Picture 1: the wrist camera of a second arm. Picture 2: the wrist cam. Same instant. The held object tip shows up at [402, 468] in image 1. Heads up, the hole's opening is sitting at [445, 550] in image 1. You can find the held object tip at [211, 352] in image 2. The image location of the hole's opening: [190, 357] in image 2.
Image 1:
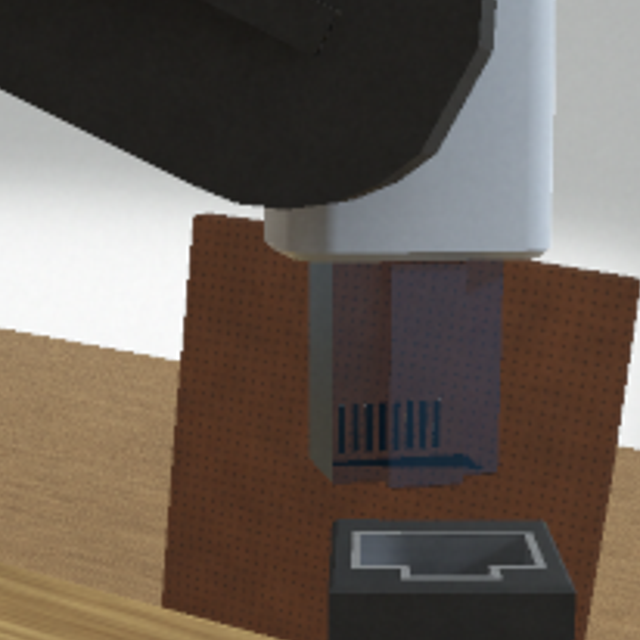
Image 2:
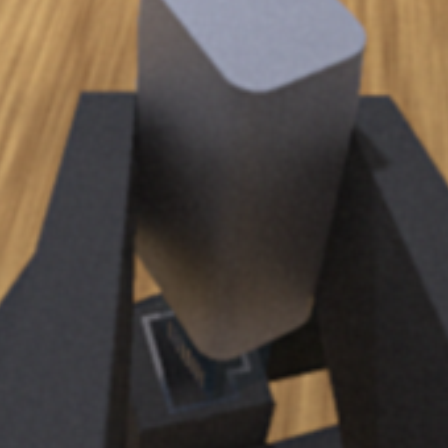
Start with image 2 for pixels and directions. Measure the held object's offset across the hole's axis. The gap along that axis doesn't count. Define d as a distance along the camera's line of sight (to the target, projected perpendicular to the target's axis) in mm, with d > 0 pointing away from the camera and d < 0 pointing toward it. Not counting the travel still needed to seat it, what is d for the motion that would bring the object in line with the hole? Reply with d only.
2.6
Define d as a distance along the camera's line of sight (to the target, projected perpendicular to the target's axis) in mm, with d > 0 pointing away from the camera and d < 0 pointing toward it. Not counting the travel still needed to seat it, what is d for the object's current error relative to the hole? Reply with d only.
-2.6
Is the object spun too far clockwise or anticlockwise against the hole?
anticlockwise
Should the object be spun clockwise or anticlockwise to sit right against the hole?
clockwise
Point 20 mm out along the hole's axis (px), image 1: [451, 269]
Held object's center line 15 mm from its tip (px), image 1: [404, 251]
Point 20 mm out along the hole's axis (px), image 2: [199, 262]
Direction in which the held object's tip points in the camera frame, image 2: [-0.02, 0.76, 0.65]
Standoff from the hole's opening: 6.3 mm
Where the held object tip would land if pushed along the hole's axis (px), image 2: [207, 378]
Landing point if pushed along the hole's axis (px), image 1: [401, 555]
